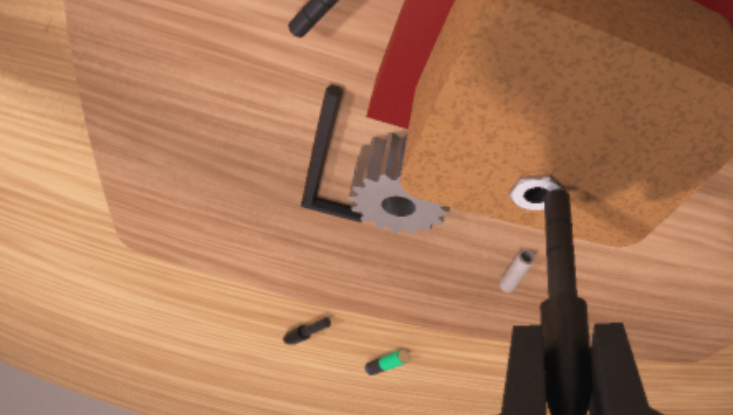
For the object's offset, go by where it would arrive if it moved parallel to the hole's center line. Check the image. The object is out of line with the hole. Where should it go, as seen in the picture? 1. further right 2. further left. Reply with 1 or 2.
2
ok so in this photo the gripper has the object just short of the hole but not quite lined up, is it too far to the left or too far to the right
too far to the right
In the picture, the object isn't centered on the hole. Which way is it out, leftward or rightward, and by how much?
Rightward, 4.8 mm
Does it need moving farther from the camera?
Yes.
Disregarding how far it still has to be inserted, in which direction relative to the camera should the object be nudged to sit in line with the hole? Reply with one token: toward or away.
away
